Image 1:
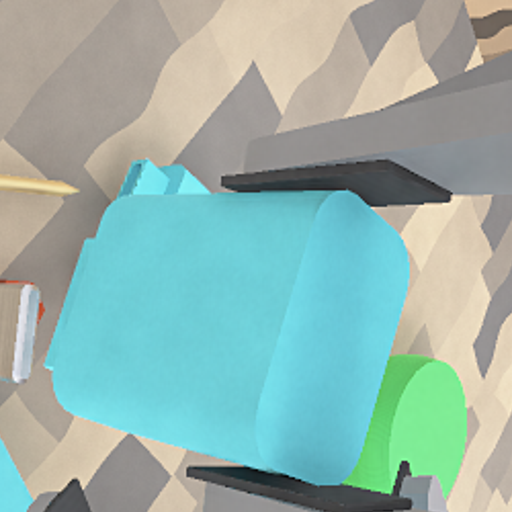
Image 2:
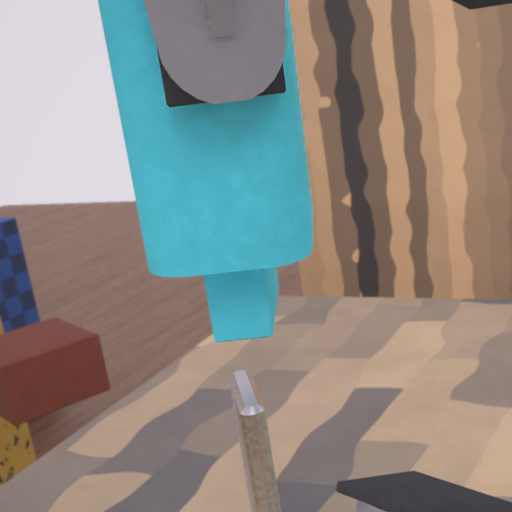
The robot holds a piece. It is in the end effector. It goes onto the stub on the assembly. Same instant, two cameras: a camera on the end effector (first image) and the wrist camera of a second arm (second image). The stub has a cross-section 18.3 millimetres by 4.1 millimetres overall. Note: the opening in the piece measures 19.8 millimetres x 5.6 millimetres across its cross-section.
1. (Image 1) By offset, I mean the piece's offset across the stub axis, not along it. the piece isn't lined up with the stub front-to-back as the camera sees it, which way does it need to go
forward, toward the camera
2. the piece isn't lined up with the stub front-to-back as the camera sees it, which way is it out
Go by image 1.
back, away from the camera
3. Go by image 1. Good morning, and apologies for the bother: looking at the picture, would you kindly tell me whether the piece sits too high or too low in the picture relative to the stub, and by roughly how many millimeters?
Too high, by 5.0 mm
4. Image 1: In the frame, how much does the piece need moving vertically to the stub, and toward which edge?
5.0 mm, toward the bottom edge
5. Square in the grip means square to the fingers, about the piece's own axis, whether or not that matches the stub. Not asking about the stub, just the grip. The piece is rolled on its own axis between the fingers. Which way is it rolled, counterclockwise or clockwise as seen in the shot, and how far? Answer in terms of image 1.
Clockwise, 13°
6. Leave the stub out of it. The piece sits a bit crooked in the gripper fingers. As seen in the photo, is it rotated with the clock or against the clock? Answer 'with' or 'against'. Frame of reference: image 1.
with
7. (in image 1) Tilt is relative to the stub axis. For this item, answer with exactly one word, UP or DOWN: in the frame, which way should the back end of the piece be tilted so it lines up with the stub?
UP
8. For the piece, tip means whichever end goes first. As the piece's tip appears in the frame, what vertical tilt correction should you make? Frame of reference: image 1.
Tip tilted down
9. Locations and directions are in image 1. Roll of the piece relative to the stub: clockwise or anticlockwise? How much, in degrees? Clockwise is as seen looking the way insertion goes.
clockwise, 13°
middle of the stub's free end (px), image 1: (29, 334)
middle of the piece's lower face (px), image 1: (83, 310)
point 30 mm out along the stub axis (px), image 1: (139, 345)
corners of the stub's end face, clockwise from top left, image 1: (29, 289), (39, 291), (29, 378), (20, 378)
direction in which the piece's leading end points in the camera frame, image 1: [-0.72, -0.15, 0.68]
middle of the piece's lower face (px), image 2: (249, 313)
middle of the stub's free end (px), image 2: (245, 387)
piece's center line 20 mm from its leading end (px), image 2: (232, 199)
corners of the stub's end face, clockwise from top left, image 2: (233, 371), (244, 369), (258, 404), (245, 407)
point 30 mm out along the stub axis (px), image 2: (216, 213)
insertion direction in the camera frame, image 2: [0.10, 0.94, 0.31]
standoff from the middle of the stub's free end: 11.0 mm
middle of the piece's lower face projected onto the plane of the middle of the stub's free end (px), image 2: (258, 372)
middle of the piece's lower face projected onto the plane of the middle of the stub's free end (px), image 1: (46, 308)
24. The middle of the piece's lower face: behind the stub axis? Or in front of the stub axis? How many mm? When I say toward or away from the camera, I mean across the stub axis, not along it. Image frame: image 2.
behind, 5.4 mm
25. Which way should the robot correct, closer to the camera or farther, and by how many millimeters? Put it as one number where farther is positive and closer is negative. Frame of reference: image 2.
-5.4 mm
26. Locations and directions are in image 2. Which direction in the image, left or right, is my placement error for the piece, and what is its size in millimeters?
Right, 2.6 mm
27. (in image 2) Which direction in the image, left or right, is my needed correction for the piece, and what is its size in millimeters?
Left, 2.6 mm
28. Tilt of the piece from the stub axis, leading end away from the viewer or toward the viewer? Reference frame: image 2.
away
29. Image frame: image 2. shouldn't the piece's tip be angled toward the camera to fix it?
yes
